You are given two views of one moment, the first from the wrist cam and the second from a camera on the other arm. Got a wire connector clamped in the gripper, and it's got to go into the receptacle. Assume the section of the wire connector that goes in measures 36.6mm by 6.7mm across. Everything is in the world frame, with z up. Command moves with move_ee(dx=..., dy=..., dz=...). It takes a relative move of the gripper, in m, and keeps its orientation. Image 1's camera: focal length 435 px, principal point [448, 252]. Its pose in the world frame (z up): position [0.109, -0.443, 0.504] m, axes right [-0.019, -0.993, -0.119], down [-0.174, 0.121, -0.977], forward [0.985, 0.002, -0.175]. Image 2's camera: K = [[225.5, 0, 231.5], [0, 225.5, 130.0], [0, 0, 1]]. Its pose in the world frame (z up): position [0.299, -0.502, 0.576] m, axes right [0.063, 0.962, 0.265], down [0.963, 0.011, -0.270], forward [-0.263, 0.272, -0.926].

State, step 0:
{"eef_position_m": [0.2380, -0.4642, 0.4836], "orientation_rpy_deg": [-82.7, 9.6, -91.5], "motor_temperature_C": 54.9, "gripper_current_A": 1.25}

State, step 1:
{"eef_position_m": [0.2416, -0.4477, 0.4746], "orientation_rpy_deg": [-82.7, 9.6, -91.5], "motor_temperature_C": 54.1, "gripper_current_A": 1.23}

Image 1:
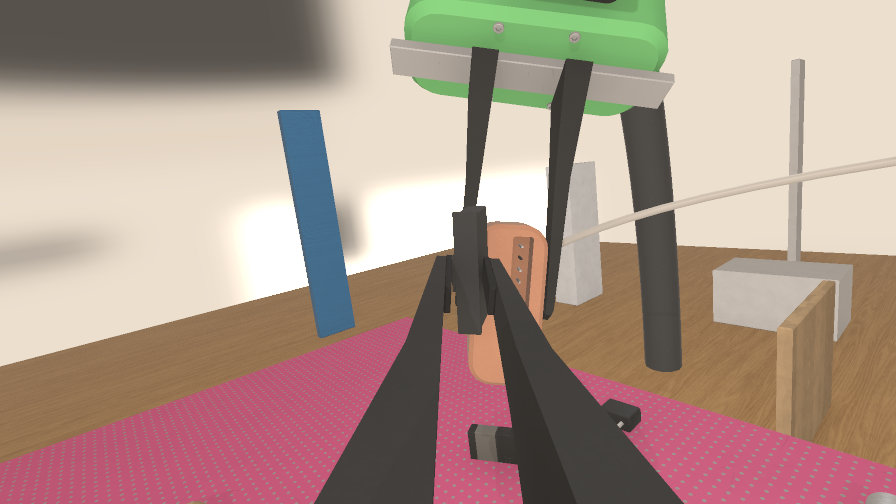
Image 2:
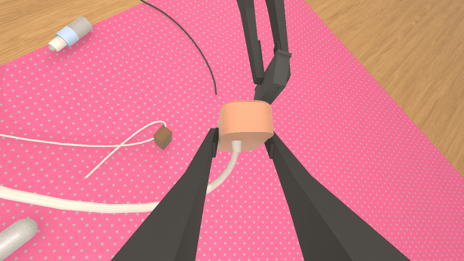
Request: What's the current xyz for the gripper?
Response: [0.2416, -0.4477, 0.4746]
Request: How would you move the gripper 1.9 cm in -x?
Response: move_ee(dx=-0.0190, dy=0.0000, dz=0.0000)
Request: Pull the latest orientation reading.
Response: [-82.7, 9.6, -91.5]
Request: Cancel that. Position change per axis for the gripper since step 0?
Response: [0.0036, 0.0165, -0.0090]
